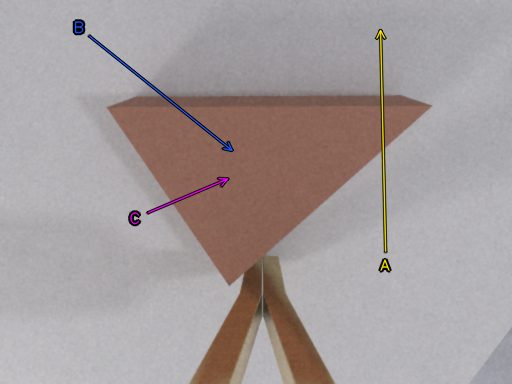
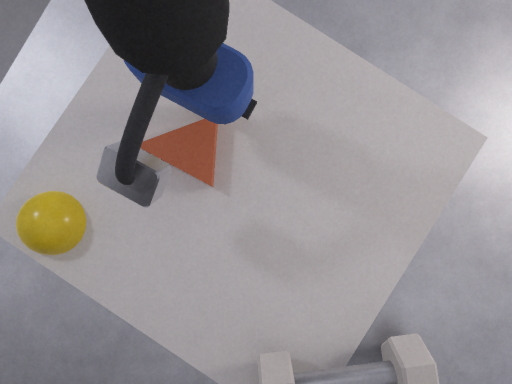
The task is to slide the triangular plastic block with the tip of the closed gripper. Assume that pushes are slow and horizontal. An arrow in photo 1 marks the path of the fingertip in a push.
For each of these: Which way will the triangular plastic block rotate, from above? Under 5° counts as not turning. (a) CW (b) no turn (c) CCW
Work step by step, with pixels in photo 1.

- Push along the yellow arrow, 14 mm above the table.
Center of mass: [252, 168]
Path: [385, 251] to [380, 30]
Looking along the push, its line passes 44 mm right of the center of mass.
Pushing on the right turns it counterclockwise.
Answer: c
